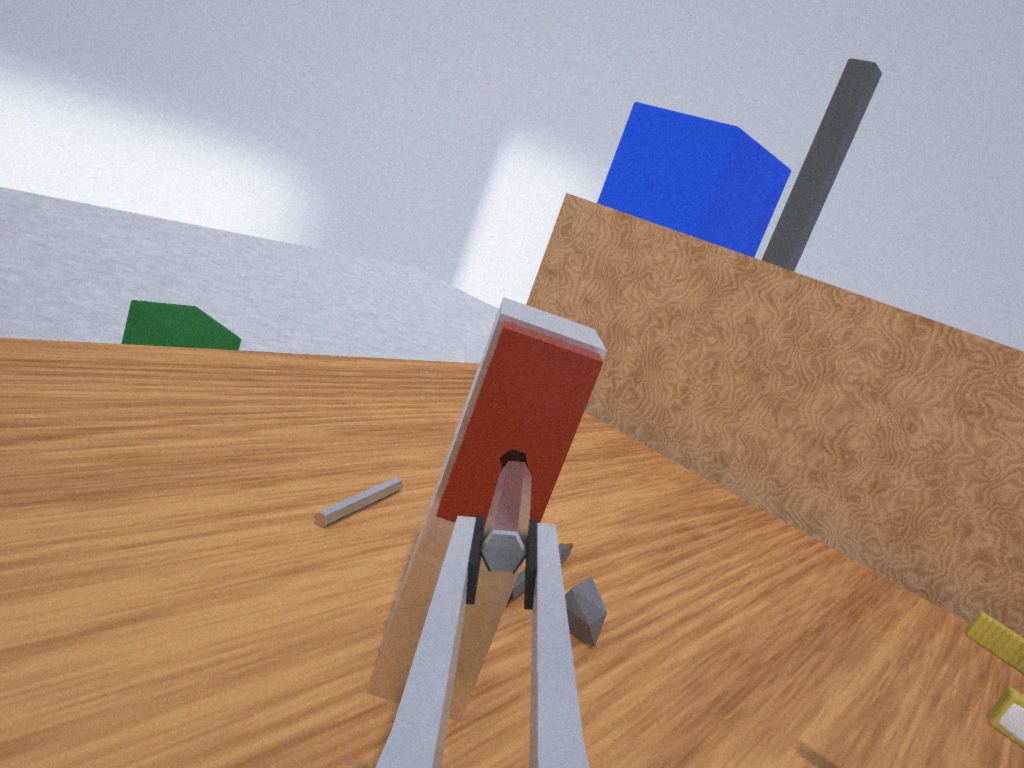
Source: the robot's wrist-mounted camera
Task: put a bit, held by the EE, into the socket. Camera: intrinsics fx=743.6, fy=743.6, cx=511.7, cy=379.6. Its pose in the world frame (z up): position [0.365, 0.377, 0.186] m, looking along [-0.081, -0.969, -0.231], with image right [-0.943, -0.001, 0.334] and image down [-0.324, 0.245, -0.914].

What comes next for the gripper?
Tilt the bit's tail end 11° to the far side, pivoting on its tip. Roll it 15° clockwise, as seen from its tail end. Move the bit 1 mm left and 6 mm to the far side. Then push it straight in.
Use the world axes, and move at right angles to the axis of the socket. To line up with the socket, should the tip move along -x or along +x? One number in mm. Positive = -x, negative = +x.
1
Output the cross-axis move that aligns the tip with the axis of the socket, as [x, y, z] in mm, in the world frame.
[-1.4, 0.0, -6.1]
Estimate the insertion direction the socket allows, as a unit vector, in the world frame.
[-0.01, -1.00, 0.00]
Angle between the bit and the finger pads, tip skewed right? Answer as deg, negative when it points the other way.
1
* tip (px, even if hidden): (515, 474)
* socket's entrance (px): (513, 462)
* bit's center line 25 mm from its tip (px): (512, 493)
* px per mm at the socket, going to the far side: 2.9
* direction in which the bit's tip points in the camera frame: [0.04, -0.06, 1.00]
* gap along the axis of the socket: 27 mm
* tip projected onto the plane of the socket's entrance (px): (516, 444)
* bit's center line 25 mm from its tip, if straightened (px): (515, 511)
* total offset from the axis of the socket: 6 mm
